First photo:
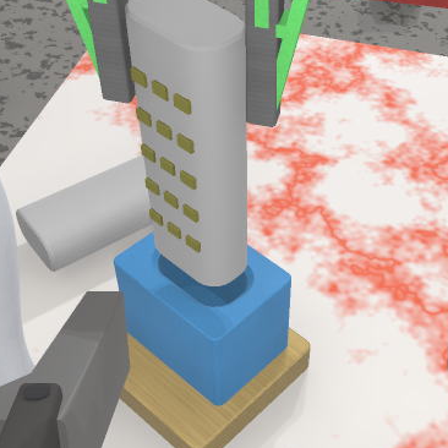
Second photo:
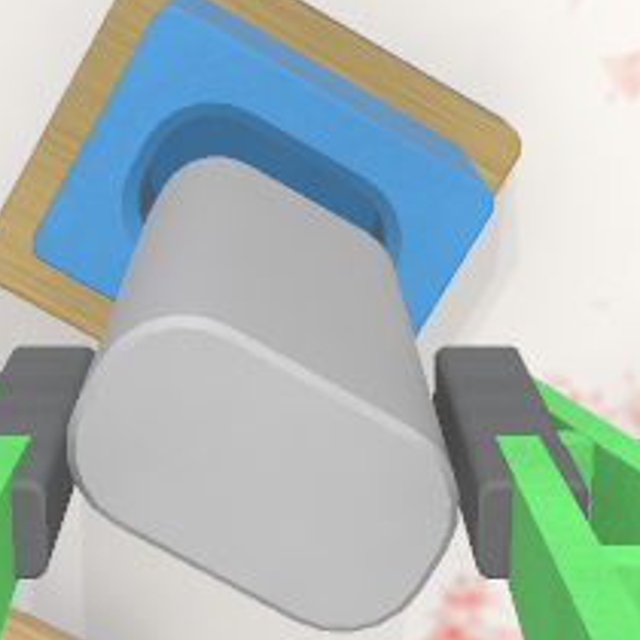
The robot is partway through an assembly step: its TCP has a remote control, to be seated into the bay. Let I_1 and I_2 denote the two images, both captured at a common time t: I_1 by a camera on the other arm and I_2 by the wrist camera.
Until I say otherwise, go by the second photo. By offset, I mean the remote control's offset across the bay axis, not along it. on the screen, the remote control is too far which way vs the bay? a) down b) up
a
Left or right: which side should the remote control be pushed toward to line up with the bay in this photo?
left
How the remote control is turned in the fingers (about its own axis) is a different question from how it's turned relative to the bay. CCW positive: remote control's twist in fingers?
-30°
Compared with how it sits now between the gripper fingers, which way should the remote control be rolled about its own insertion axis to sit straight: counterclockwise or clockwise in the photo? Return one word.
counterclockwise
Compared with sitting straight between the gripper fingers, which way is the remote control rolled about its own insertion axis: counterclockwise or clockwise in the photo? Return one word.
clockwise
